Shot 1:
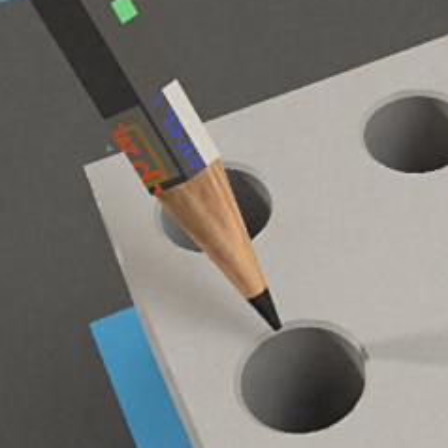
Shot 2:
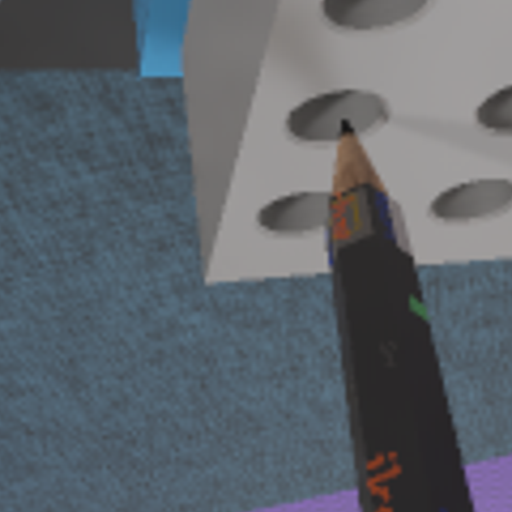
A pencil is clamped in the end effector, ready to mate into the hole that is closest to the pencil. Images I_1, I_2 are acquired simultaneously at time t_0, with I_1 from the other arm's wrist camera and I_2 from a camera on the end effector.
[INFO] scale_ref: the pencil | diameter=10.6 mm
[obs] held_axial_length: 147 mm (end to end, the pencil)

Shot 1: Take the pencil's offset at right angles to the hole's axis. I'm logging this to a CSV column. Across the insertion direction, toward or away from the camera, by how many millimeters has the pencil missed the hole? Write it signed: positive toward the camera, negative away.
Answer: -5.4
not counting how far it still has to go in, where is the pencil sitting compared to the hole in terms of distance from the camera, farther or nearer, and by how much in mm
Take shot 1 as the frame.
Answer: farther, 5.4 mm
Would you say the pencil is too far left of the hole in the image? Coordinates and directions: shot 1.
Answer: Yes
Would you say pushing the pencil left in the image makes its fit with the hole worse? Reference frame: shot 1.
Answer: Yes
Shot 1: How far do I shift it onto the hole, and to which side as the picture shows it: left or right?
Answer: 1.8 mm to the right
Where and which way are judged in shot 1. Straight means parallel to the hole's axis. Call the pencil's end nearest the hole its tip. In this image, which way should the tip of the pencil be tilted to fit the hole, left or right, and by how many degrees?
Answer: Left, 18 degrees
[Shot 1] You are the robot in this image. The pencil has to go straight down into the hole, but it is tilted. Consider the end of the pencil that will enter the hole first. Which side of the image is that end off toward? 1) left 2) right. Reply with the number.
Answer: 2
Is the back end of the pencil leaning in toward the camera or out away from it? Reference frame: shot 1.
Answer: away
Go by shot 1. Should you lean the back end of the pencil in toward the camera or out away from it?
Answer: toward
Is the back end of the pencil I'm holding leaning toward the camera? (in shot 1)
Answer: No.
